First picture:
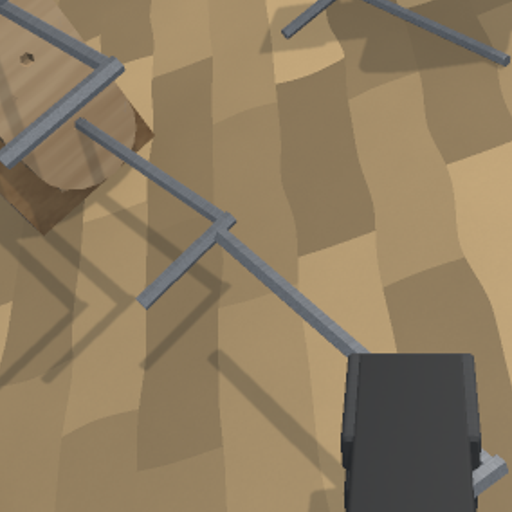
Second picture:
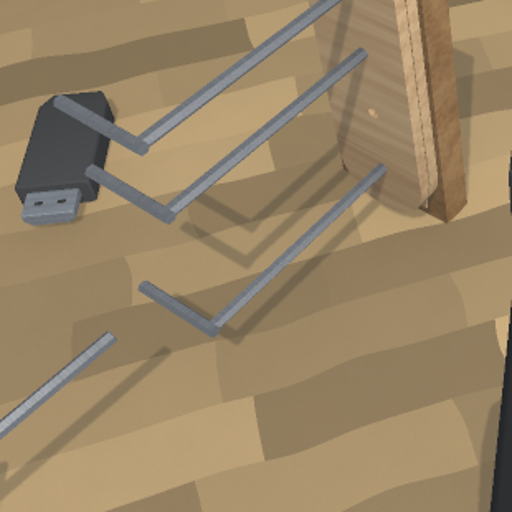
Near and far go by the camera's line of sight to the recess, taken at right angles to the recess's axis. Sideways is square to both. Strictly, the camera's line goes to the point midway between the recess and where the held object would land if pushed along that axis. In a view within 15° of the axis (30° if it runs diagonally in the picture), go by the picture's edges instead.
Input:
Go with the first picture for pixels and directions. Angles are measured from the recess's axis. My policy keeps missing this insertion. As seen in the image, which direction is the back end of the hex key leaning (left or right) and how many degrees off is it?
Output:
Left, 2 degrees

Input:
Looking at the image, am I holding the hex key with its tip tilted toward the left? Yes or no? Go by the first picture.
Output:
No

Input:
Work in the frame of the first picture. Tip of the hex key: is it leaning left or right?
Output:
Right.

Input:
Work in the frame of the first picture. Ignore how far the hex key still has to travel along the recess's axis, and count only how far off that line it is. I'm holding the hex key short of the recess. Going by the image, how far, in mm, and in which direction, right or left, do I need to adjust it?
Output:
3 mm, right

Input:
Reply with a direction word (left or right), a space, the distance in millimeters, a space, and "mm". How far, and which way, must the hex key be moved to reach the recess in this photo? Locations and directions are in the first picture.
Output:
right 3 mm

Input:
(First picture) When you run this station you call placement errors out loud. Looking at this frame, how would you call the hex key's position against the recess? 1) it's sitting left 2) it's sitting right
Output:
1

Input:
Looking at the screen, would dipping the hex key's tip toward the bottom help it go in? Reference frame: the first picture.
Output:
Yes

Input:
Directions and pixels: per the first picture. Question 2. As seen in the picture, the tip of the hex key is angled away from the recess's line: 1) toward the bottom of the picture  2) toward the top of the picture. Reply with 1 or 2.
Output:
2

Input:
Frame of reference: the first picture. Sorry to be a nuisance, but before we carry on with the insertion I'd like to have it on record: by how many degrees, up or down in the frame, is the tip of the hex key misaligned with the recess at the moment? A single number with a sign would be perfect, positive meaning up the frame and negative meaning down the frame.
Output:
+4°

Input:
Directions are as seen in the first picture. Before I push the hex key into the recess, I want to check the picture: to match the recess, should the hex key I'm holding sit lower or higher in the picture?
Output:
higher

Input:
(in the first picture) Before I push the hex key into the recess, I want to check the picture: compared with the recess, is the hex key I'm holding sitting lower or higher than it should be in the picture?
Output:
lower

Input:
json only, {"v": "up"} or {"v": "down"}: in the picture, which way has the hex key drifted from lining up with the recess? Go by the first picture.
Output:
{"v": "down"}
